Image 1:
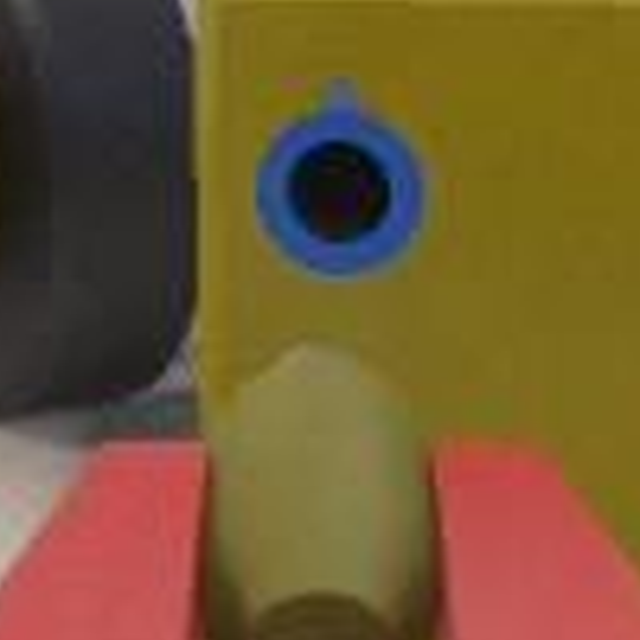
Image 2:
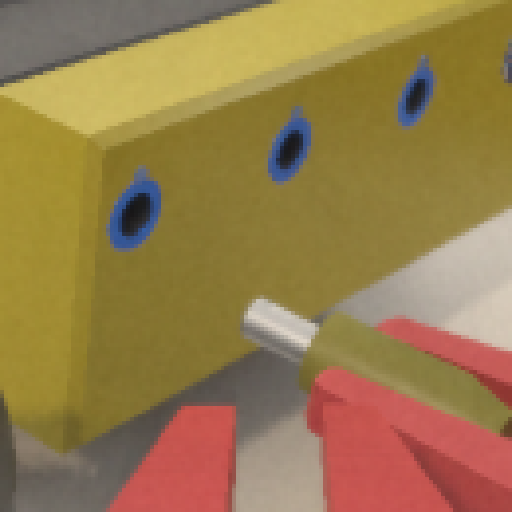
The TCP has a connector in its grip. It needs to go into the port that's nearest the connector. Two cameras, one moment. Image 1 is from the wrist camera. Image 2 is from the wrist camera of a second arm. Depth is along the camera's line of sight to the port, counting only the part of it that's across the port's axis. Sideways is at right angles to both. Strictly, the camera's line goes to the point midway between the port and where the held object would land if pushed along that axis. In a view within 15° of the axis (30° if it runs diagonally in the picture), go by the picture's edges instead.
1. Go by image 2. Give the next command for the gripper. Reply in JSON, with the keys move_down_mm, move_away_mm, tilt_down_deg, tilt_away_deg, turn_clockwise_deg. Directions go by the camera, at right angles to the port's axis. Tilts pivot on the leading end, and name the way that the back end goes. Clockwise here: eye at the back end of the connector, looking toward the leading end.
{"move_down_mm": -4.6, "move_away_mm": -4.8, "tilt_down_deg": 2, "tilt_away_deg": -8, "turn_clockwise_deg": 0}
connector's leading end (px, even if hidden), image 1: (318, 387)
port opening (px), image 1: (338, 192)
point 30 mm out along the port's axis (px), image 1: (263, 321)
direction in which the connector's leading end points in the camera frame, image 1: [0.01, -0.34, 0.94]
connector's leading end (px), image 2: (248, 315)
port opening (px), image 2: (135, 215)
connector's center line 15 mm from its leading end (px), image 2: (349, 364)
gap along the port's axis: 19.1 mm
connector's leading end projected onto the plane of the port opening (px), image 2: (137, 255)
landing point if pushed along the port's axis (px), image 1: (360, 299)
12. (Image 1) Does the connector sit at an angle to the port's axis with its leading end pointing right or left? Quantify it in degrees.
8.3° left
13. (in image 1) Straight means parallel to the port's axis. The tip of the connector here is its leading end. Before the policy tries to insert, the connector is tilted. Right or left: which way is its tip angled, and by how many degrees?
Left, 8.3 degrees
